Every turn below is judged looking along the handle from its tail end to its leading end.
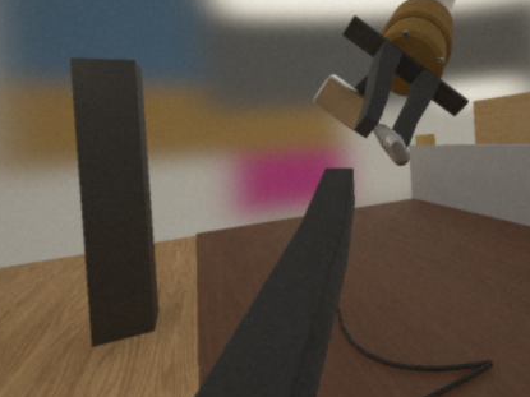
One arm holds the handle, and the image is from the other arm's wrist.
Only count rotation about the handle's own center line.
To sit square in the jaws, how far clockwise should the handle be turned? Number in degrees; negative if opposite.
29

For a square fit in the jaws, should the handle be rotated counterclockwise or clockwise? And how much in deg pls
Clockwise, 29°
